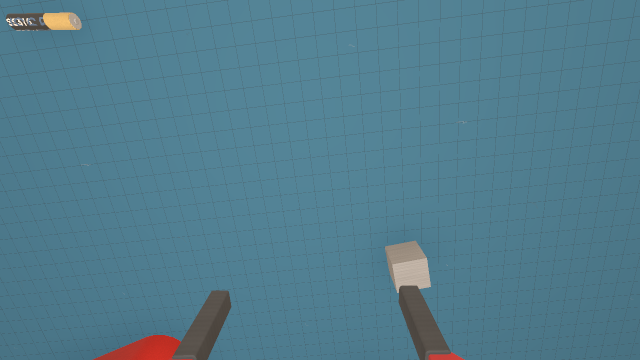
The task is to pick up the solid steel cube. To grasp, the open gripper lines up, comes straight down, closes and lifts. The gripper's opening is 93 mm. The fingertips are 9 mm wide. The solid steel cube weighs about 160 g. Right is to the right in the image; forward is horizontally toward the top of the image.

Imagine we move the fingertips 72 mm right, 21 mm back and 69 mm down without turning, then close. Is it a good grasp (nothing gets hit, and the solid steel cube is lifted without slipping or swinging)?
Yes.

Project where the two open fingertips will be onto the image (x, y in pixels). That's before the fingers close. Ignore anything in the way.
(348, 261) and (462, 258)
